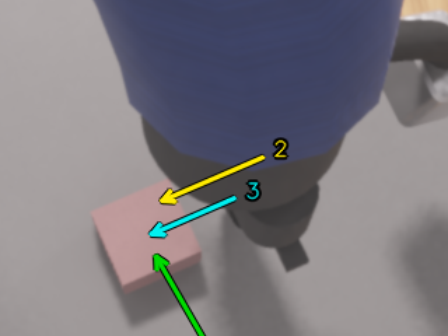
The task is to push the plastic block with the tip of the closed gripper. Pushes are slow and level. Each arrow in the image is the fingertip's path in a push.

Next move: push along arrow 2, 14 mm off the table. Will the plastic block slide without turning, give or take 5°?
No.
